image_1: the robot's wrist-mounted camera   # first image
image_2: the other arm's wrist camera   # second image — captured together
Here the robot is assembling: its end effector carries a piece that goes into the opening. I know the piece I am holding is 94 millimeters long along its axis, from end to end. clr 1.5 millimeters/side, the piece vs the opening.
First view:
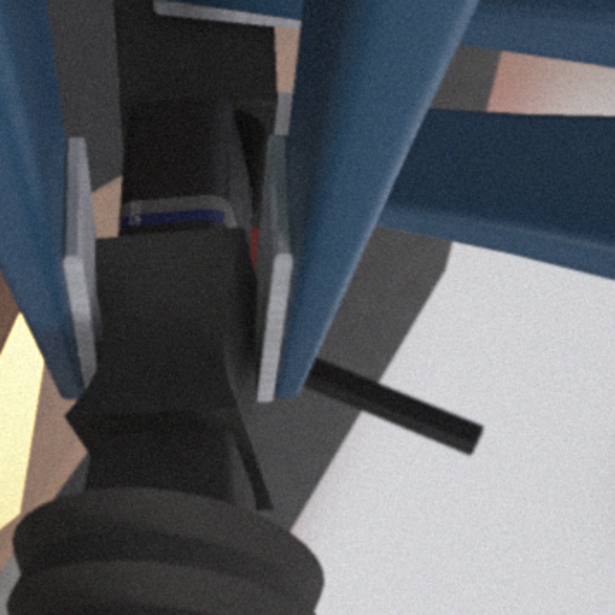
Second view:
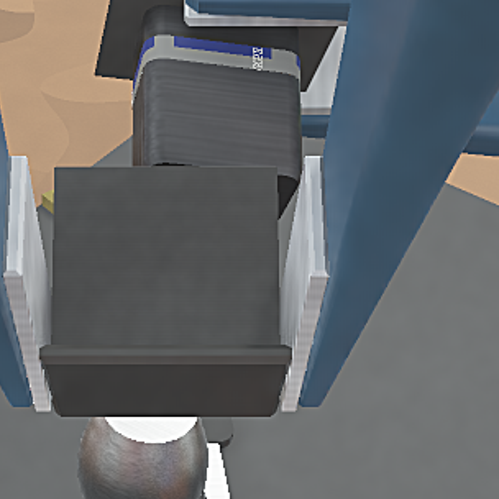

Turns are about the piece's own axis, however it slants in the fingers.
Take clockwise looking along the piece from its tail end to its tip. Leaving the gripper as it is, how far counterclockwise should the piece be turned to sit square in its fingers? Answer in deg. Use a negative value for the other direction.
-11

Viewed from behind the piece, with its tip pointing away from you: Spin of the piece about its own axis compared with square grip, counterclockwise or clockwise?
counterclockwise

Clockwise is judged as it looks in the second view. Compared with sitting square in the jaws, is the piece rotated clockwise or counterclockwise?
clockwise

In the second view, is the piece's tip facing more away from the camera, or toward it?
toward
